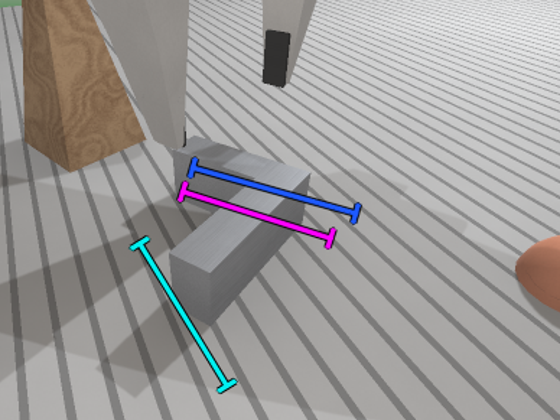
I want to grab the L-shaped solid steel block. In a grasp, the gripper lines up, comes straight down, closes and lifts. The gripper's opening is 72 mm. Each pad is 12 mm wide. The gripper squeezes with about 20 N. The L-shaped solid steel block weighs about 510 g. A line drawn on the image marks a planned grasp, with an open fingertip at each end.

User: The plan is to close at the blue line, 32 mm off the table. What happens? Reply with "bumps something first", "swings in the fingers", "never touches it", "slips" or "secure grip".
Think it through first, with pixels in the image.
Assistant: Open fingertips: [192, 167] and [355, 213]
Way in: clear.
Between the pads: nothing. They close 3 mm short of it.
Answer: never touches it
